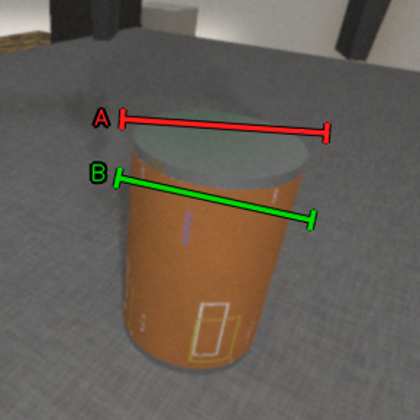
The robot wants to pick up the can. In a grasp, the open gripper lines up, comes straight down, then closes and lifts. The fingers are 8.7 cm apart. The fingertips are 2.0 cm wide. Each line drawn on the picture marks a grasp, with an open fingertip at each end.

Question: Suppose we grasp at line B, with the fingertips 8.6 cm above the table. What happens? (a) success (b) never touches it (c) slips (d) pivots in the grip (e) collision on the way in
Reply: a
